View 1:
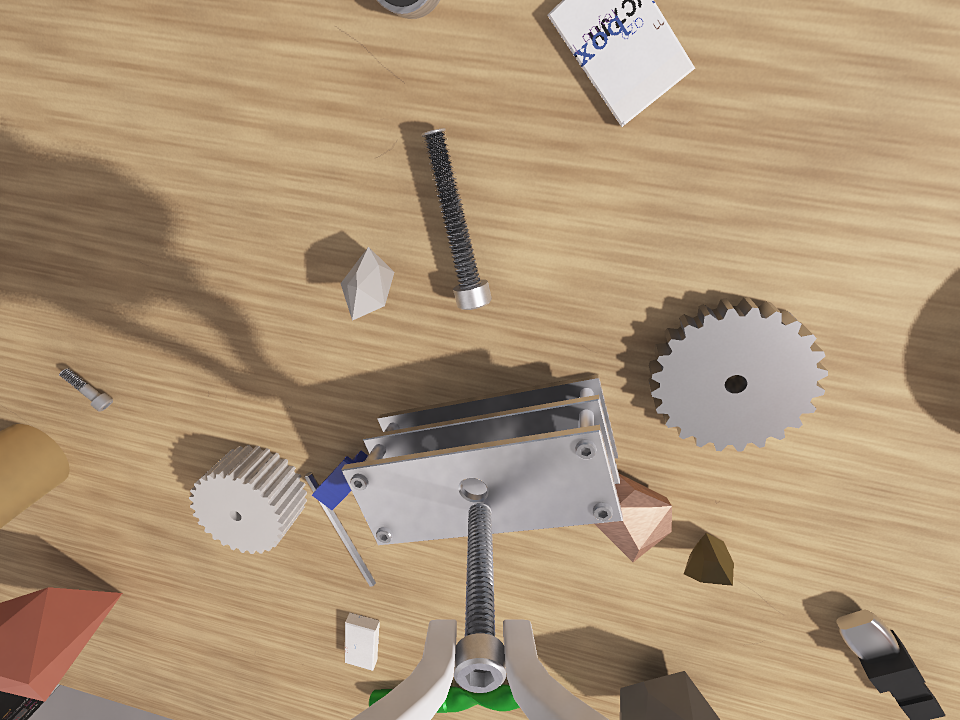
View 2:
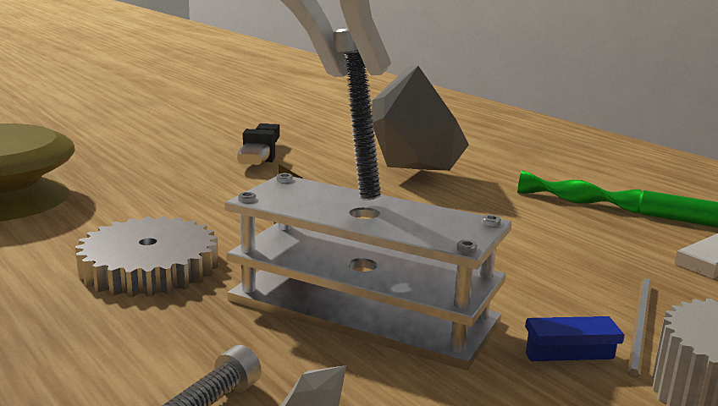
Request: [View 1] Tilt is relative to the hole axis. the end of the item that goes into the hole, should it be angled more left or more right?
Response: right

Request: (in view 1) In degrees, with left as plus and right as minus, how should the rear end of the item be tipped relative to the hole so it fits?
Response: +11°

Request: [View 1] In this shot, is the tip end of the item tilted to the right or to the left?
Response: It's tilted to the left.

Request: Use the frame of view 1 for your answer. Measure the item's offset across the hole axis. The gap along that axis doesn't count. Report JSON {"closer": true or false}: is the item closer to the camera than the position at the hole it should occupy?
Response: {"closer": false}

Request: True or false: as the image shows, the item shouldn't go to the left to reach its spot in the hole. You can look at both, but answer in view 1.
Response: False

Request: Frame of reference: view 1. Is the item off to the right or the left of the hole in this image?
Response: The right

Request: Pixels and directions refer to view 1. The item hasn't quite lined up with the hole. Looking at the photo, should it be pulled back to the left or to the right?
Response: It should be pulled back to the left.

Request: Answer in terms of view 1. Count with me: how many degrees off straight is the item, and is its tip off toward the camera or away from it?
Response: 3 degrees, away from the camera.

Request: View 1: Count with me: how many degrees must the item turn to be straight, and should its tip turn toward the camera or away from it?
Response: 3 degrees, toward the camera.

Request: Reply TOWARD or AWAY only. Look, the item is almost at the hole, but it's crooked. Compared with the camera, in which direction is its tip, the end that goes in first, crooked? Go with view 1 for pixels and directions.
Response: AWAY
